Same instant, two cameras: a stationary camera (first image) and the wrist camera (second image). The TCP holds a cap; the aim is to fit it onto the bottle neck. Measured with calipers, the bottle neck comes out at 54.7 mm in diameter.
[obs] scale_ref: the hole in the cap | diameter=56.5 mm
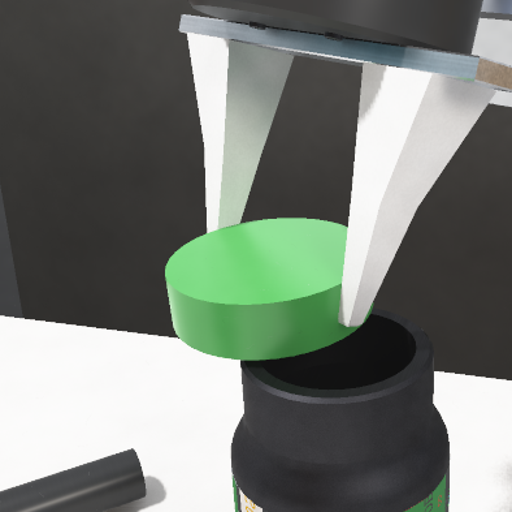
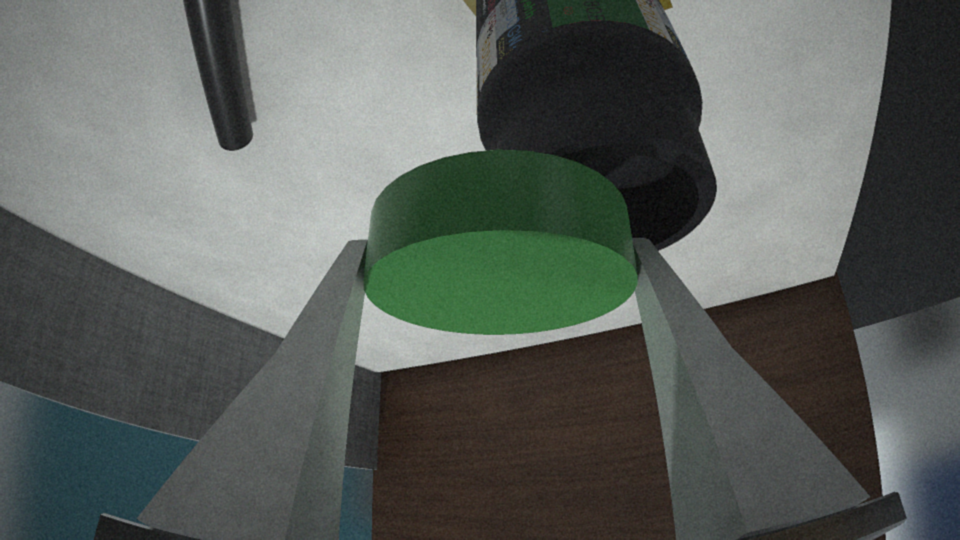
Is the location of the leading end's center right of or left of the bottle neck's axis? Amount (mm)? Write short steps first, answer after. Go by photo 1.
Leading end at (274, 307), bottle neck at (337, 346)
Gap along the axis ≈ 3.2 mm
Pushed straight on, it lands at (275, 317)
Its miss has a component of 60.6 px left
Scale that way ≈ 3.42 px/mm
Offset = 60.6 / 3.42 = 17.7 mm
So: left, 17.7 mm

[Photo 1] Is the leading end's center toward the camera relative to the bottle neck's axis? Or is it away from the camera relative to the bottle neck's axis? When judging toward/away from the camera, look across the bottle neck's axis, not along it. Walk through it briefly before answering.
Photo 1: leading end at (274, 307), bottle neck at (337, 346)
Photo 2: leading end at (499, 228), bottle neck at (610, 214)
Let g be the gap along the axis, d the offset away from photo 1's camera, and s the offset to the right in photo 1
s ≈ -17.7 mm
In photo 1 it looks 12.4 mm out along the axis: 0.87 g + 0.48 d + 0.02 s = 12.4
In photo 2 it looks -1.3 mm out along the axis: 0.85 g - 0.45 d - 0.29 s = -1.3
Solving: g = 3.3 mm, d = 20.6 mm
So: away

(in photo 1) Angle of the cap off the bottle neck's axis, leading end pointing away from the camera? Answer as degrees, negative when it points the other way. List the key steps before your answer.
If it were straight, the cap would be seen about 64° from end-on
It's seen about 63° from end-on
Its tail end leans 64 - 63 = 1° toward the camera, so its leading end points away from the camera
So: 1

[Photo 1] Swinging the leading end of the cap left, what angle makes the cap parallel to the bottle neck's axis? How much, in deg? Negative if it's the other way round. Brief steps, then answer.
Leading end at (274, 307)
10 mm back along its center line: (271, 277)
If it were straight, that would be at (272, 277)
The difference has a component of 1.4 px left
At about 3.37 px/mm, that's 1.4 / 3.37 = 0.4 mm
Its tail end leans asin(0.4 / 10) = 2° that way, so its leading end points right
So: 2
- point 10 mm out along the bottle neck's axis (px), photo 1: (336, 314)
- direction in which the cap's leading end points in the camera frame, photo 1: [0.06, 0.93, 0.35]
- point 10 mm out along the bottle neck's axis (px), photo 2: (616, 250)
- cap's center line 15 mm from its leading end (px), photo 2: (500, 287)
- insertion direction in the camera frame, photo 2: [-0.01, -0.89, 0.45]
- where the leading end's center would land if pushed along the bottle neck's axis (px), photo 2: (498, 217)

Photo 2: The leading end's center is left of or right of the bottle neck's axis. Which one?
left

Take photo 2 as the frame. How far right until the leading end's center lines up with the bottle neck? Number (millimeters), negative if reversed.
26.9

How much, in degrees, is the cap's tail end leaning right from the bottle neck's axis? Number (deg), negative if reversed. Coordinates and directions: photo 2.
-1
